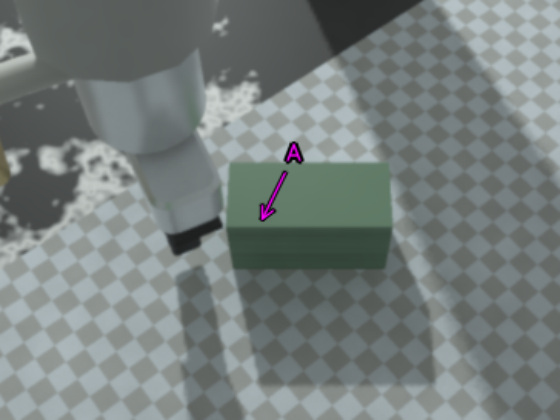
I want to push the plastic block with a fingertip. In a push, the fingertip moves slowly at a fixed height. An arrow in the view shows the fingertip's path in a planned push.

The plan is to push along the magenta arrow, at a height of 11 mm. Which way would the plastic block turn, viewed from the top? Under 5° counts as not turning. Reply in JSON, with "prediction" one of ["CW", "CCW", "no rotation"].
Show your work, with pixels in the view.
The push goes from (285, 172) to (262, 218).
In the view, it goes mostly down.
The center of mass is at (309, 217). Projected to the push's height, it's at (309, 228).
The push's line passes left of the center of mass.
Pushing down, left of the center of mass, turns it counterclockwise.
Answer: {"prediction": "CCW"}
